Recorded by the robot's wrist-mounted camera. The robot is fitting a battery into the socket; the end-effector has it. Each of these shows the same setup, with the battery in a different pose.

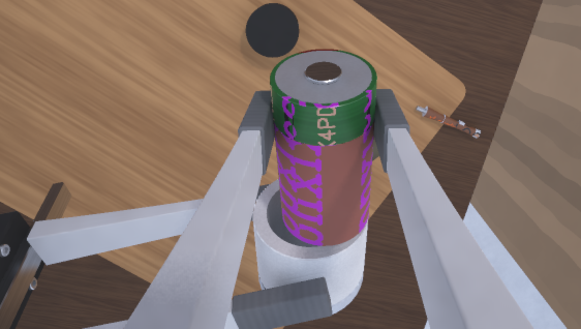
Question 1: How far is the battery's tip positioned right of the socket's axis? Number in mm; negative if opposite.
5.6

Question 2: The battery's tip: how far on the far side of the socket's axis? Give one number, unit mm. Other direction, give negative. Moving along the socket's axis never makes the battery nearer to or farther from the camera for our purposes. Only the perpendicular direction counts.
-2.0

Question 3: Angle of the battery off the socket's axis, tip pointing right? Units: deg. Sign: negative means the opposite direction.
1
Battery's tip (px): x=325, y=209
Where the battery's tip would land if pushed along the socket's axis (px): x=325, y=214
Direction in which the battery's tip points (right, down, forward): [0.00, 0.84, 0.55]

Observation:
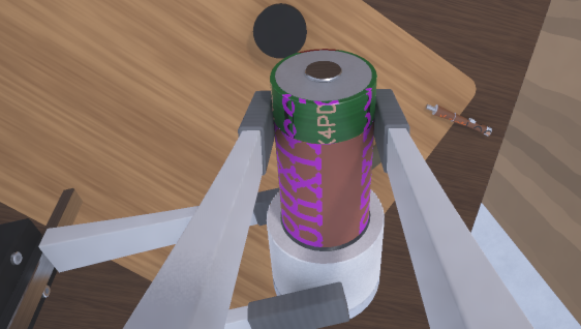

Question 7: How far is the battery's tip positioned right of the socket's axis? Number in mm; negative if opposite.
0.0

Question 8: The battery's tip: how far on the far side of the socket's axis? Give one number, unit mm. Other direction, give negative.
0.0

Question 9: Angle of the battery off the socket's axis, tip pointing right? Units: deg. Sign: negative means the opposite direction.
0
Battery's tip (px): x=325, y=211
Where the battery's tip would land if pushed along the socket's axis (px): x=325, y=213
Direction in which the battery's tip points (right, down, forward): [0.00, 0.85, 0.53]

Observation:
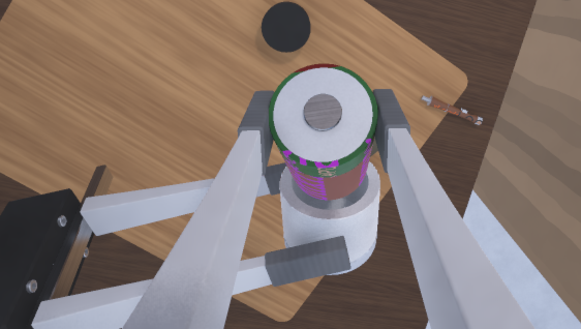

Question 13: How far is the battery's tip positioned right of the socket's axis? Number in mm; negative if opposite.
-0.5

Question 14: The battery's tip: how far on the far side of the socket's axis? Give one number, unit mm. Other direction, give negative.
-2.8

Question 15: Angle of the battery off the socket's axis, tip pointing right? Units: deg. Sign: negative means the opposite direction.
2
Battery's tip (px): x=328, y=160
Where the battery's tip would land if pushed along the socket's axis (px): x=329, y=184
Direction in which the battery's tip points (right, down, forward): [0.02, 0.40, 0.92]

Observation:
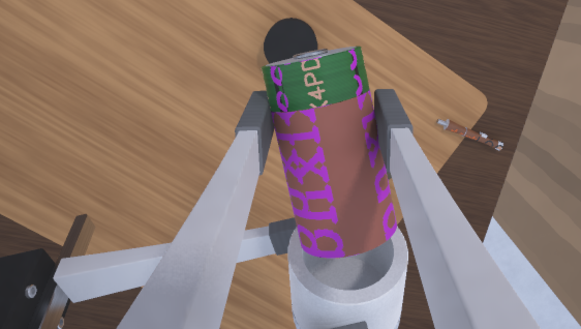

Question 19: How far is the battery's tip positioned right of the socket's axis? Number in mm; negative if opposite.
0.2

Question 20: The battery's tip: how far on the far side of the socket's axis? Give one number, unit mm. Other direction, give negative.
-7.7

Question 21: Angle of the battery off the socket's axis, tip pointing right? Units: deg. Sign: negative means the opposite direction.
13
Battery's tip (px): x=348, y=233
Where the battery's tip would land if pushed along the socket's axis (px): x=347, y=266
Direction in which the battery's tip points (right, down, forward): [0.20, 0.97, 0.10]

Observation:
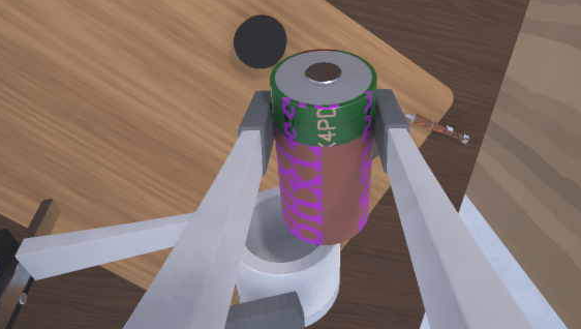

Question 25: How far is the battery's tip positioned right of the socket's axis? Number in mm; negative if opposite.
16.3

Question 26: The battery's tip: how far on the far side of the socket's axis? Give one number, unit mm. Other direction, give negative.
-3.9

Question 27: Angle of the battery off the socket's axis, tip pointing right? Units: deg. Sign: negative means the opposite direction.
0
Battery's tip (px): x=325, y=208
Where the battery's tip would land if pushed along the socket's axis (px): x=325, y=230
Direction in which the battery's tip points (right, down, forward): [0.00, 0.83, 0.56]

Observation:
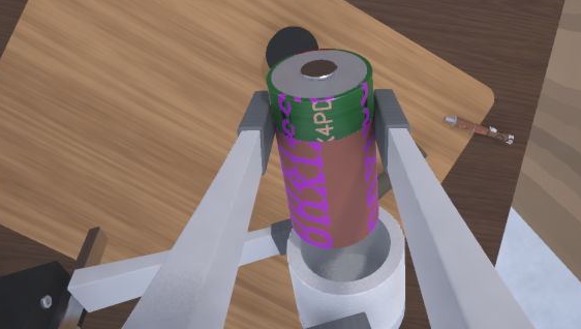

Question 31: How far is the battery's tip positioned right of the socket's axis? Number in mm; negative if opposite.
-2.7

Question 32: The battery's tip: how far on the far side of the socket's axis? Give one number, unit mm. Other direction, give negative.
5.2

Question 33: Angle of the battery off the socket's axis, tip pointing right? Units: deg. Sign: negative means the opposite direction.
0
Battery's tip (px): x=334, y=213
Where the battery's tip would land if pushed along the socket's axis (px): x=336, y=231
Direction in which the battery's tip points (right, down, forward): [0.08, 0.86, 0.50]

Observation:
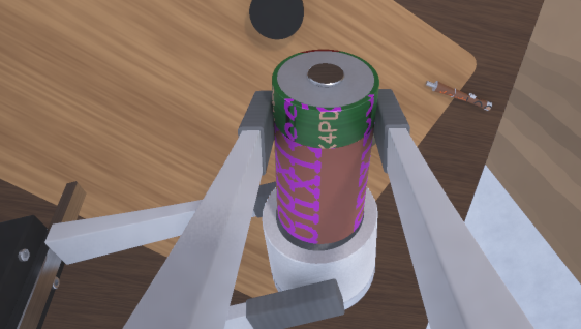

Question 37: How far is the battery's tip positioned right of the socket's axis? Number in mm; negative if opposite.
0.3

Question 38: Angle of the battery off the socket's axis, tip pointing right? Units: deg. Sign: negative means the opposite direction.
-4
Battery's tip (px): x=320, y=207
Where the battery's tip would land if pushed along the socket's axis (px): x=320, y=211
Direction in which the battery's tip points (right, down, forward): [-0.04, 0.82, 0.58]

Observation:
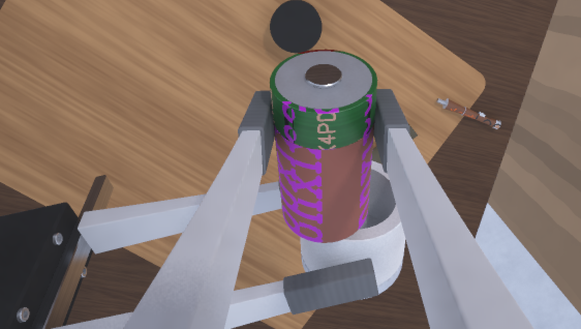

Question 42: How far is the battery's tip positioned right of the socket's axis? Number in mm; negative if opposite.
-11.1

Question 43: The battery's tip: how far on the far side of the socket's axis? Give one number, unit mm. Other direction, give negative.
-7.6

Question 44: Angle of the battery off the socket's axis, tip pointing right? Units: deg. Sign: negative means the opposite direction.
0
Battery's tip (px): x=325, y=205
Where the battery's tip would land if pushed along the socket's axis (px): x=325, y=209
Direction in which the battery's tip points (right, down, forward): [0.00, 0.81, 0.59]
